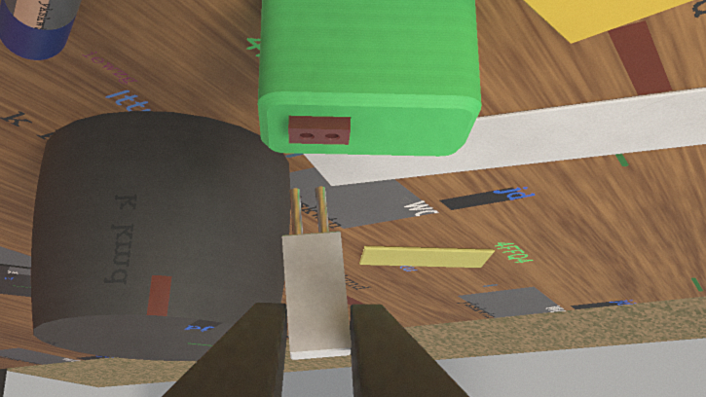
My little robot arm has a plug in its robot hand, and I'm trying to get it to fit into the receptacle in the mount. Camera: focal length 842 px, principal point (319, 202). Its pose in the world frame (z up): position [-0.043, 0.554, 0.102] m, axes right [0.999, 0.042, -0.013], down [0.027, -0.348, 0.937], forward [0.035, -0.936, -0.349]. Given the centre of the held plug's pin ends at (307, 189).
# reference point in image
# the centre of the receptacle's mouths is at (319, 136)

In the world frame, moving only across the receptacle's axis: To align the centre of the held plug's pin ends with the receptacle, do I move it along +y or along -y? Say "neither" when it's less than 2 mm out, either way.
+y
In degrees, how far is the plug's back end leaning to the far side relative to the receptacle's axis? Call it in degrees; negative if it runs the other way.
0
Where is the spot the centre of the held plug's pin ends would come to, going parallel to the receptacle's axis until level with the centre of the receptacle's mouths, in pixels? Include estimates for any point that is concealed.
(308, 142)
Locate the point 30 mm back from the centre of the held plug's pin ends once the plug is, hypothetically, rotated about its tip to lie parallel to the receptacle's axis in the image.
(304, 339)
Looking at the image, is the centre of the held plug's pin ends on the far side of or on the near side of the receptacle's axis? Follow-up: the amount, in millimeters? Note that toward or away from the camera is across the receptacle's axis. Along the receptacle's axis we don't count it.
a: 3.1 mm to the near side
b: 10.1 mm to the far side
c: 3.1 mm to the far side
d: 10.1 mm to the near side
c
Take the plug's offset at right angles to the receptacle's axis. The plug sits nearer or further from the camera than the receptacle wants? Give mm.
Further, 3.1 mm.
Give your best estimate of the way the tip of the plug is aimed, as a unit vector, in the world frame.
[-0.09, -0.01, -1.00]
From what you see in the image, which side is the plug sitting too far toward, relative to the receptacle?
The left
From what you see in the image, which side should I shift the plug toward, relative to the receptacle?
The right
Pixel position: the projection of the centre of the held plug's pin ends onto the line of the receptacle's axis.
(318, 183)
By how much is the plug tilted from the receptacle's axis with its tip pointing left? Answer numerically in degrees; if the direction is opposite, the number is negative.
5
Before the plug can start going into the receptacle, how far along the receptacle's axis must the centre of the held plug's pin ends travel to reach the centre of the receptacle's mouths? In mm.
10.1 mm
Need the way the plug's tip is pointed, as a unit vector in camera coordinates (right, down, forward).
[-0.08, -0.93, 0.35]
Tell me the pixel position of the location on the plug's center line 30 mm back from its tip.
(319, 339)
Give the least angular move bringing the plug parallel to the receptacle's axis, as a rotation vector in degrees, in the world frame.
[1, -5, 0]
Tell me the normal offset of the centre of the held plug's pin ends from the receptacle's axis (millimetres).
3.7 mm
